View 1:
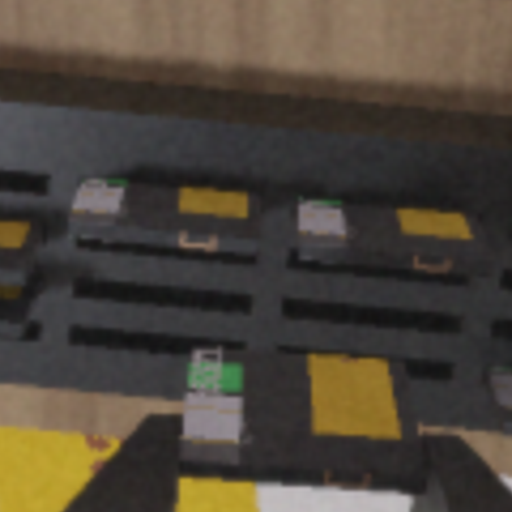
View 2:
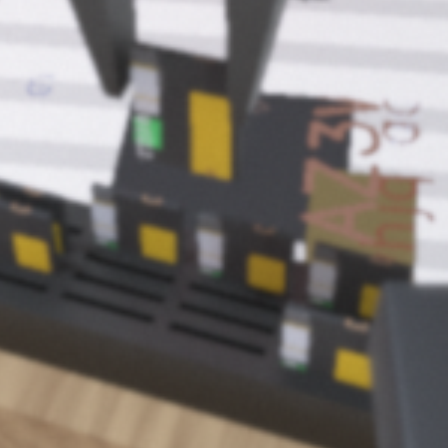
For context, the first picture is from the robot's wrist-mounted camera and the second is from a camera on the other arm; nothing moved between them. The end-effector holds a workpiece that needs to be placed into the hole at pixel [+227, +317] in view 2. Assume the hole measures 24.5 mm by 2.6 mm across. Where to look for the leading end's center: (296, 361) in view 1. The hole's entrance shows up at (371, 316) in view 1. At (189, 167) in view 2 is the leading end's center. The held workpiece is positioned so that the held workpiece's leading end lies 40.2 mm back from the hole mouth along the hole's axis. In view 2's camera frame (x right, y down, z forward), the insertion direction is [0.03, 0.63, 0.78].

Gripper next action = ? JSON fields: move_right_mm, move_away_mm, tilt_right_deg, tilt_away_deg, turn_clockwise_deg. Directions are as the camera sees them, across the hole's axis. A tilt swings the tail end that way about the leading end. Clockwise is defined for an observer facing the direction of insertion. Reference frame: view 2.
{"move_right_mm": 8.6, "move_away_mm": -10.9, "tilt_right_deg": 0, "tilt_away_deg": 0, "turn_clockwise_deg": 2}
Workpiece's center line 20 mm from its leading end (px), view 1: (300, 429)
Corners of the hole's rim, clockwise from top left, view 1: (283, 298), (462, 316), (459, 334), (281, 316)
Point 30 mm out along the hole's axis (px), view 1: (385, 397)
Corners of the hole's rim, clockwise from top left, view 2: (182, 300), (276, 327), (272, 335), (178, 308)
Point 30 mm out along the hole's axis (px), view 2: (227, 233)
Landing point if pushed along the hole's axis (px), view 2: (192, 284)
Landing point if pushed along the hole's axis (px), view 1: (291, 257)
